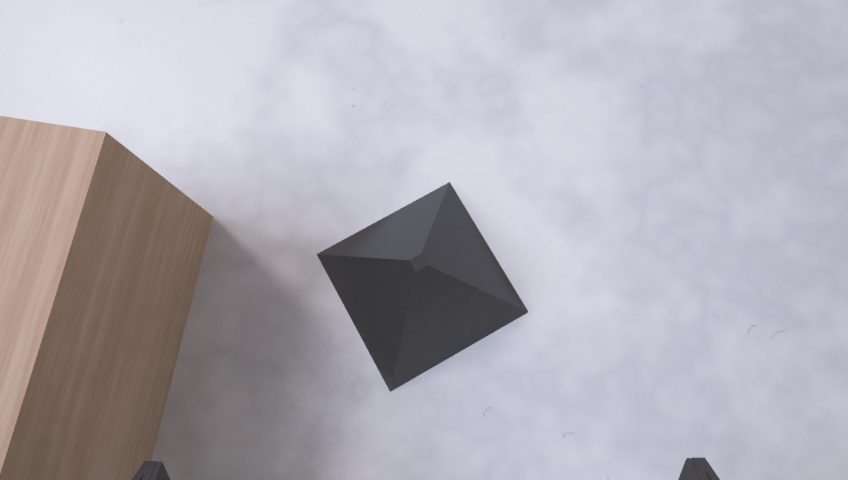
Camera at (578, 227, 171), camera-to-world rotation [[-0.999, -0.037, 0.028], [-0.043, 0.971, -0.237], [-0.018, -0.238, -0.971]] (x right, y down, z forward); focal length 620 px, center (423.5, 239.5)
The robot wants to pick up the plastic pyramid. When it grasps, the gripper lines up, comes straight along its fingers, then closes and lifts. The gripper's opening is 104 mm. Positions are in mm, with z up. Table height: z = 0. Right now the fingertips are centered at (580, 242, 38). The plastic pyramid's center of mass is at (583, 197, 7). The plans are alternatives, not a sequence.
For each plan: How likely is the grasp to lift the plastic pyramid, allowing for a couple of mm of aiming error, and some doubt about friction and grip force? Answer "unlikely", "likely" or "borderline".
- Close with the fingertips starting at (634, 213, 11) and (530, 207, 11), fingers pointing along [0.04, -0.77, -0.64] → unlikely
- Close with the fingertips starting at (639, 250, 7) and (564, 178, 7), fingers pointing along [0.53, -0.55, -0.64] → borderline
